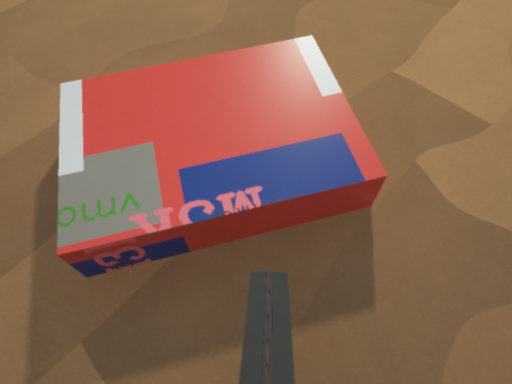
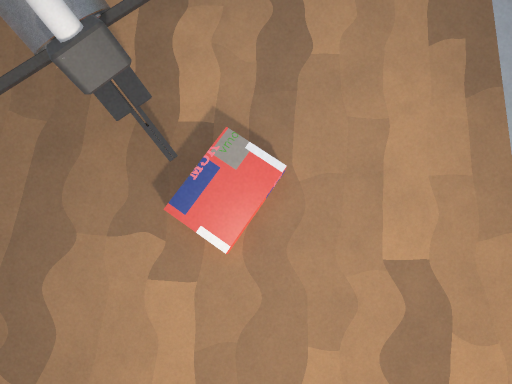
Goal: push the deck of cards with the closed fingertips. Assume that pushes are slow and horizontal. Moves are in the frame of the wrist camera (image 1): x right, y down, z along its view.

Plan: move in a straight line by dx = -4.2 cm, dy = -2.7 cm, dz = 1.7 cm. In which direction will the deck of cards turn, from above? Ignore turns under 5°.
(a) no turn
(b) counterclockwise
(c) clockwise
c

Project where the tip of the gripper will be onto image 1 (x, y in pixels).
(112, 187)

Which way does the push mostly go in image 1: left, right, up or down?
left

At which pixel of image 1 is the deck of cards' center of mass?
(211, 143)
